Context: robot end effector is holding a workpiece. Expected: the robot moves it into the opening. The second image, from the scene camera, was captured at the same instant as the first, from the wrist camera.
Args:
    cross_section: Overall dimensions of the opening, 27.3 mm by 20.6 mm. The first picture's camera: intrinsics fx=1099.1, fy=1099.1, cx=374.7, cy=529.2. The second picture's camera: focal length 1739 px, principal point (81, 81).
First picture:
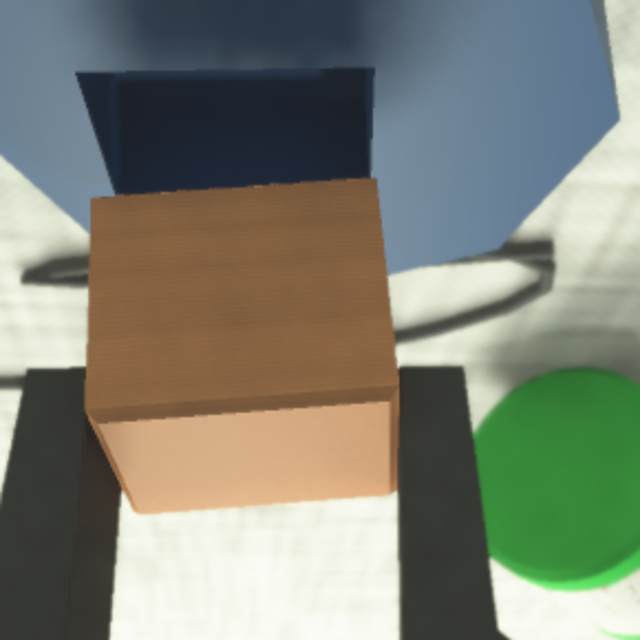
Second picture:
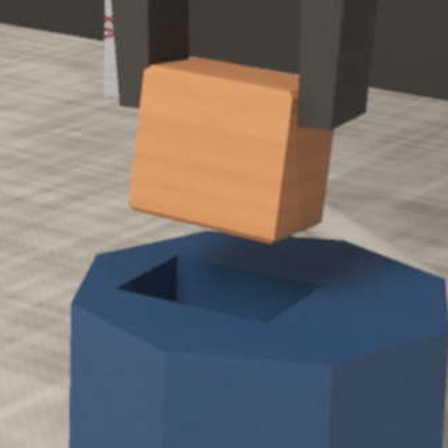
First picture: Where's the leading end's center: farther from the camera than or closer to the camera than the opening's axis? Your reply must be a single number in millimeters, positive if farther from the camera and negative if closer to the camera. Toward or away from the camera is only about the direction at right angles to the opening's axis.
0.5

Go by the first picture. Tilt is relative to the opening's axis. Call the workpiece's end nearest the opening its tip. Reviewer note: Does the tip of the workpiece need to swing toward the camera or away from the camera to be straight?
The tip needs to swing 7° toward the camera.

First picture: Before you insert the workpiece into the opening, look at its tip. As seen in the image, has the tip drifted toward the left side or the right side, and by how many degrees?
The left side, 2 degrees

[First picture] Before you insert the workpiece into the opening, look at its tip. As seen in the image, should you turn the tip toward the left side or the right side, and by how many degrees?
The right side, 2 degrees

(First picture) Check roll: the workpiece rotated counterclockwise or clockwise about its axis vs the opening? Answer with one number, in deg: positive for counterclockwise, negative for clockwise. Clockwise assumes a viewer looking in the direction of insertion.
1
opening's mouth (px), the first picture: (236, 143)
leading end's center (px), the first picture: (246, 248)
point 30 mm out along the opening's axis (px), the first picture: (236, 417)
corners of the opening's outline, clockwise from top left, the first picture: (74, 71), (374, 67), (370, 202), (119, 208)
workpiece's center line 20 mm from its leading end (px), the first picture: (254, 426)
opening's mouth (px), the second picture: (219, 287)
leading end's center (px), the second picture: (225, 219)
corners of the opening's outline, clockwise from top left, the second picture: (114, 288), (177, 254), (323, 285), (266, 323)
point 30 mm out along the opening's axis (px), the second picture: (225, 108)
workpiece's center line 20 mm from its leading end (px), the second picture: (240, 96)
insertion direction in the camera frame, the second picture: [-0.01, 0.97, 0.23]
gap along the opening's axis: 11.9 mm
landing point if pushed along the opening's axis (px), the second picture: (222, 289)
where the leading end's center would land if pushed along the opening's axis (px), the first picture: (245, 146)
